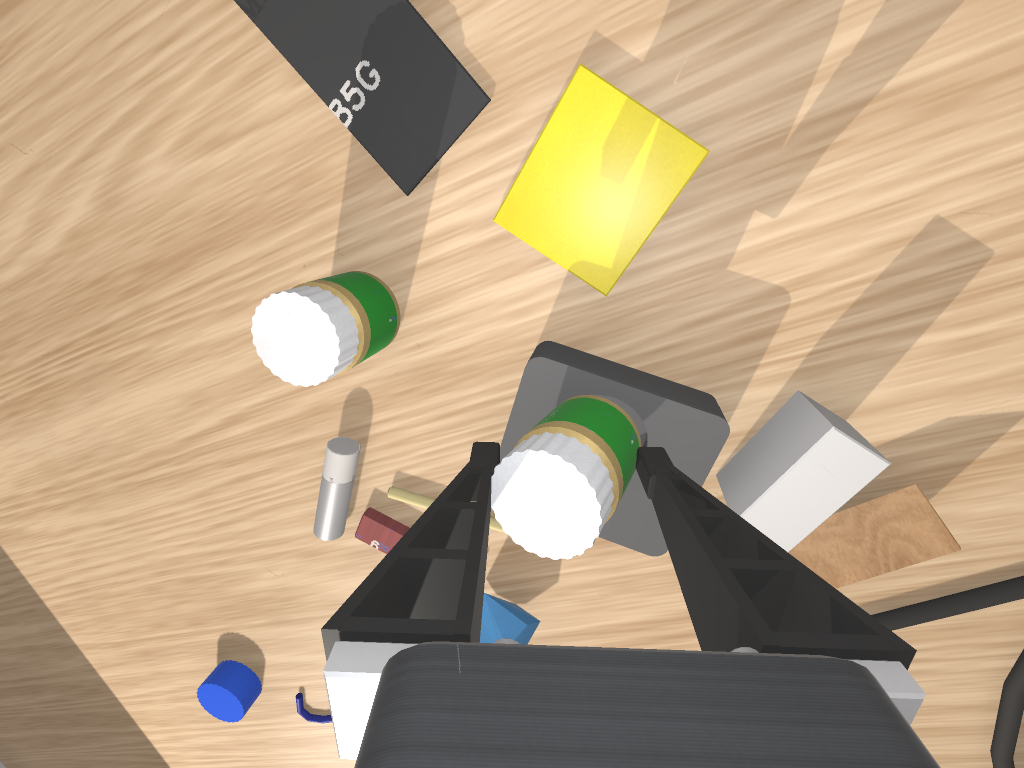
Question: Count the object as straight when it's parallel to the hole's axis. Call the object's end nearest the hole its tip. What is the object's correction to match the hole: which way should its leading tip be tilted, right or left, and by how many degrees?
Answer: Left, 14 degrees
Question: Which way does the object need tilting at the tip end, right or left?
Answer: Left
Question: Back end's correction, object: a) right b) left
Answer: a
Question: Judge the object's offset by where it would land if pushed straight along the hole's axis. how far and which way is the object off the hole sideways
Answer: 1.2 mm left
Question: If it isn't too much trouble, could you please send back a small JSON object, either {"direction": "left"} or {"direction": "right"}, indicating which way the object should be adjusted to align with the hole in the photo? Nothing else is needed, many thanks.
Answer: {"direction": "right"}
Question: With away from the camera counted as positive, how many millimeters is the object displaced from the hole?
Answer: -3.2 mm
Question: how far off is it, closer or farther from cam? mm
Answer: closer, 3.2 mm
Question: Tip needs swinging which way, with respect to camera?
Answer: Toward the camera.
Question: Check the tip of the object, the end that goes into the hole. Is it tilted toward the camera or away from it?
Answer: Away from it
